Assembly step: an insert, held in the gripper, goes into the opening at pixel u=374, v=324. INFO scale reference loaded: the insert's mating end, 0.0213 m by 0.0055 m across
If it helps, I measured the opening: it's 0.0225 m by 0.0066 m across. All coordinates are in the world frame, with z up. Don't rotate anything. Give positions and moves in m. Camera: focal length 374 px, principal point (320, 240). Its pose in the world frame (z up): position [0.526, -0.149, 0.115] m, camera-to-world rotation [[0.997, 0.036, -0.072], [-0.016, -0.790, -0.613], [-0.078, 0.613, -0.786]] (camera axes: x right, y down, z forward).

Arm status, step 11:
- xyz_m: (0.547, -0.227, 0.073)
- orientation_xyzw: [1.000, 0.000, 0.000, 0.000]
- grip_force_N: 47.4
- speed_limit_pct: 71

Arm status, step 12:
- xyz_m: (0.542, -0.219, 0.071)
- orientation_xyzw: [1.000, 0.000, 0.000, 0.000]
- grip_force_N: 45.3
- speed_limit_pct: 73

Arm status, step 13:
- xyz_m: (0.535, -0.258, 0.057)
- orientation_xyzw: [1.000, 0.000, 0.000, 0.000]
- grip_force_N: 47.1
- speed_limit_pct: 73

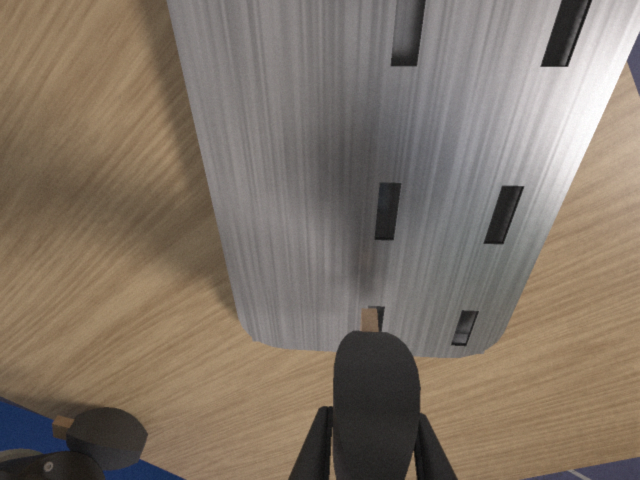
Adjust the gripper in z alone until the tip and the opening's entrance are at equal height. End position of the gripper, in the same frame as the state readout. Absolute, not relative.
(0.535, -0.258, 0.046)
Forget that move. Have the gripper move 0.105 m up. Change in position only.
(0.000, 0.000, 0.105)
